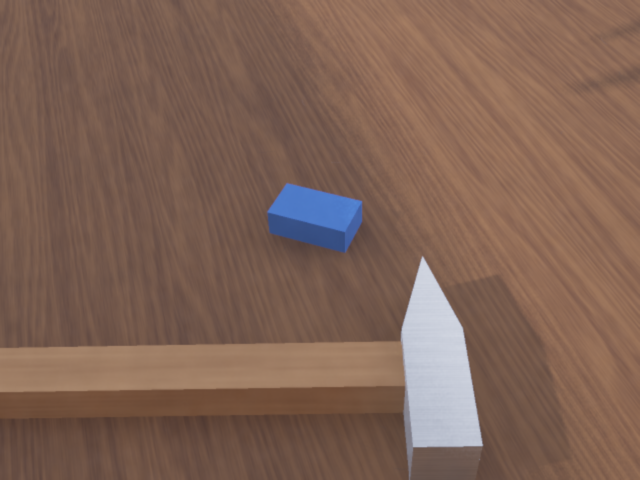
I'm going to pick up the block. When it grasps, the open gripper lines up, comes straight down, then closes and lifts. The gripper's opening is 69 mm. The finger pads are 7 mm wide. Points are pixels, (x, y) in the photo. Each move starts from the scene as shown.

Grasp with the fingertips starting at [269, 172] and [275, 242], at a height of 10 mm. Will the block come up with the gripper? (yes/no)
no

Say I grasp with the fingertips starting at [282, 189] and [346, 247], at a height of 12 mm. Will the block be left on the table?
No

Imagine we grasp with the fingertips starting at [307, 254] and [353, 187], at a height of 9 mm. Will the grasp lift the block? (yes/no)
yes

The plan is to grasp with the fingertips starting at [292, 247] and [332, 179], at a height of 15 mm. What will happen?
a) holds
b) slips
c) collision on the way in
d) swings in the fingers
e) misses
a

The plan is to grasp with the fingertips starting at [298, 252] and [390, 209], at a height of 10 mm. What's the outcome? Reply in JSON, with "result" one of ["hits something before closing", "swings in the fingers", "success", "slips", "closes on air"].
{"result": "slips"}

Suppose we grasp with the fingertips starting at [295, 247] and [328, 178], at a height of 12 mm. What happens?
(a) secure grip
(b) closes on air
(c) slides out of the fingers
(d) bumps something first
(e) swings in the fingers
a

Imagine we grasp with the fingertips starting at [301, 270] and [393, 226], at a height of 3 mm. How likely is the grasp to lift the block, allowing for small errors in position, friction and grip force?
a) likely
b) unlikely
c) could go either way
b

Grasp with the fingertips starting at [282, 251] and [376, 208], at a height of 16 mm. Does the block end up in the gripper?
No.

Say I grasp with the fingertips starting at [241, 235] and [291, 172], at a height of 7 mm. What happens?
The fingers miss it, and close on air.

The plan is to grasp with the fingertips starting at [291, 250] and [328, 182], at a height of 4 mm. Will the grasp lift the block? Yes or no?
Yes

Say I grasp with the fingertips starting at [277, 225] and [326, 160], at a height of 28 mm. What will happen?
The fingers miss it, and close on air.

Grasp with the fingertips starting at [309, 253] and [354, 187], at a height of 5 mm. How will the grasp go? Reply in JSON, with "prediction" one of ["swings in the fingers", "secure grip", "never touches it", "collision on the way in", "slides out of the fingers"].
{"prediction": "secure grip"}
